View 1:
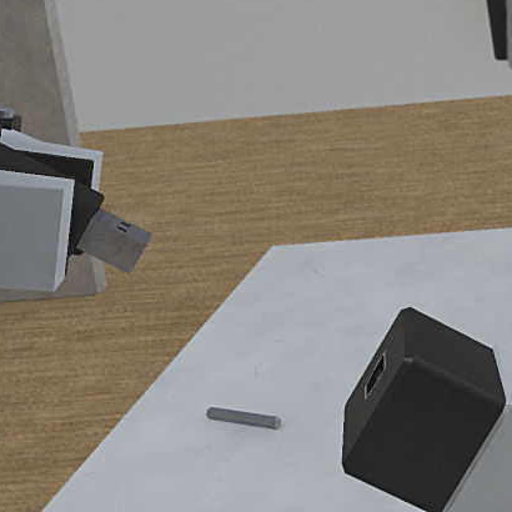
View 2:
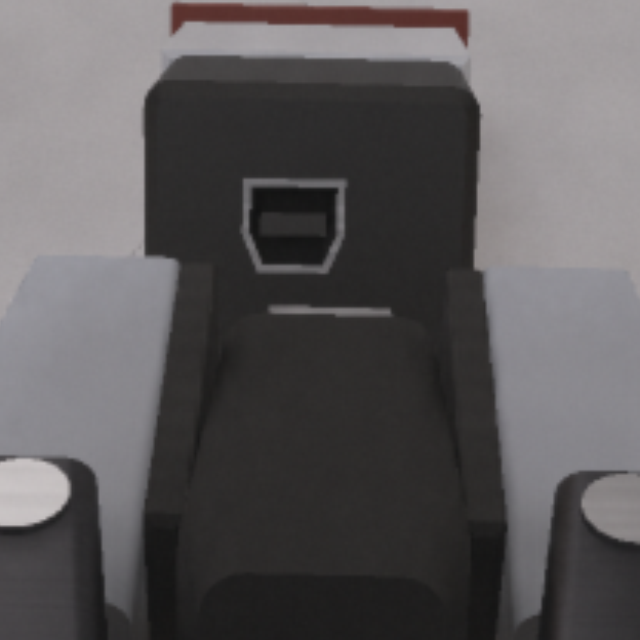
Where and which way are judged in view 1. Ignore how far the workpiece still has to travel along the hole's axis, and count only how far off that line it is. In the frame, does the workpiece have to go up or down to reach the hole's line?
It has to go down in the frame.

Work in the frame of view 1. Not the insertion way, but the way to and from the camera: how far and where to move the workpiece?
4.4 mm farther from the camera

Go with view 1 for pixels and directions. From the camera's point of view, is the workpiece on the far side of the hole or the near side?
The near side

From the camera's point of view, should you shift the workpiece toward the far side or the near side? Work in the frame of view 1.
The far side
